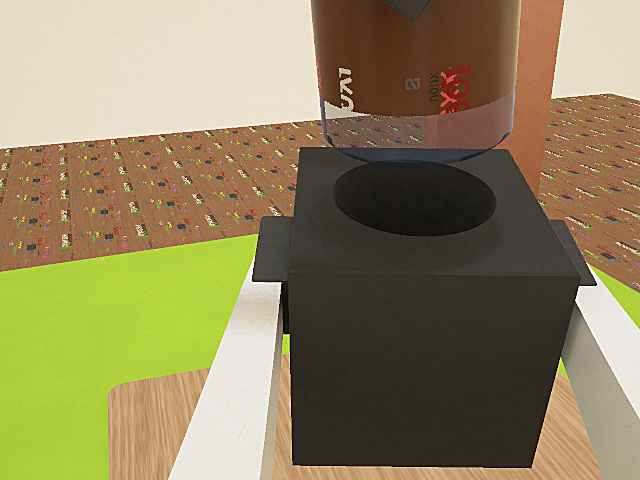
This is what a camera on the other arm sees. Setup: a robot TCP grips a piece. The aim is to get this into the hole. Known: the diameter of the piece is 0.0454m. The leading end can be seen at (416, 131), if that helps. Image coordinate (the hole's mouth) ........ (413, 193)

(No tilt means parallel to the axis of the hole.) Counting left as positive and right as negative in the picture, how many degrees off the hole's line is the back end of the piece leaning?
6°
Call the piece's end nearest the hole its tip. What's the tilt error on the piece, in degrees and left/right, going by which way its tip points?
6° right
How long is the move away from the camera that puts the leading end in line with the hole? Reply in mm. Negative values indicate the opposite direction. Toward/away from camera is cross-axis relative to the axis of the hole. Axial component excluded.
16.4
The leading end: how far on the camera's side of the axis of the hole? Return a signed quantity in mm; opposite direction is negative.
16.4
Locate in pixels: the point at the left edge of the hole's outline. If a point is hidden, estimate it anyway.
(332, 187)
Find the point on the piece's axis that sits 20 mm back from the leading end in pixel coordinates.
(414, 48)
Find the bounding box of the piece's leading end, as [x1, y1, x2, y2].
[332, 102, 503, 167]
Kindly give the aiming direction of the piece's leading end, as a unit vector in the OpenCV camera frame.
[0.08, 0.86, 0.50]
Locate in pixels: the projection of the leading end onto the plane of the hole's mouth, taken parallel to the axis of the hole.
(407, 222)
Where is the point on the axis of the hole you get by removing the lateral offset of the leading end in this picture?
(421, 107)
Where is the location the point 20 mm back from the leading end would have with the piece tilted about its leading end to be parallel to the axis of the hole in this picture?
(423, 49)
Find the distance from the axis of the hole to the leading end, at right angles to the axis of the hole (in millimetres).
16.4 mm
